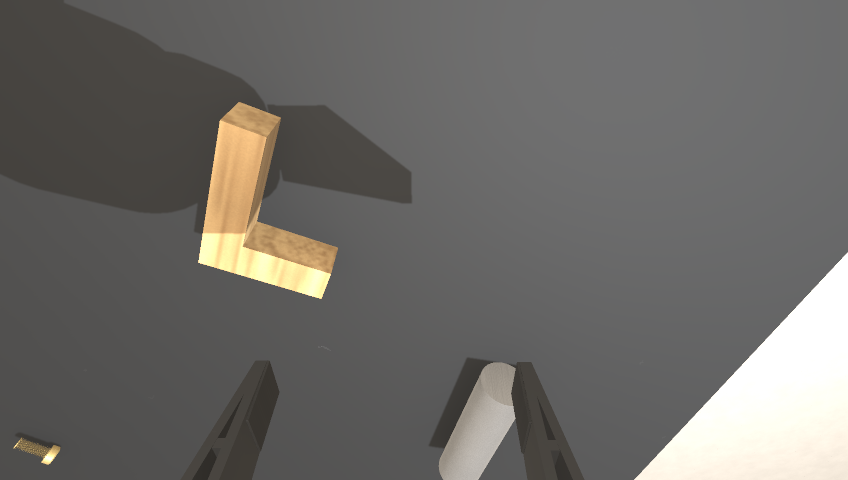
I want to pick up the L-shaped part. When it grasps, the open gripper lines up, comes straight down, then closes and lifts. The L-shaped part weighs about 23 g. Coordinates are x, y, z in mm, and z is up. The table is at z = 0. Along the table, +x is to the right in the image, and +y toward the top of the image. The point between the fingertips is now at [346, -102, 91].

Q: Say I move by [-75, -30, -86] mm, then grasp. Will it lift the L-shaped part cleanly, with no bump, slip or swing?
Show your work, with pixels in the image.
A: Open fingertips: [186, 271] and [330, 271]
Their height above the table: 6 mm
Way in: a finger hits the L-shaped part at [323, 278].
Answer: No.

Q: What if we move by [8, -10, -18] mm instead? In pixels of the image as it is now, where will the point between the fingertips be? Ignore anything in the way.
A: [420, 351]

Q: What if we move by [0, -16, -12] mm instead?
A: [398, 378]

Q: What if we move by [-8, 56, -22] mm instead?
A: [360, 181]

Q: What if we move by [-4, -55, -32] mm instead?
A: [394, 396]

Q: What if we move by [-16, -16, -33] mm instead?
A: [358, 331]

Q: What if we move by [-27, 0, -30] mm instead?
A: [325, 307]

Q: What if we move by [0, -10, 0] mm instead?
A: [395, 397]
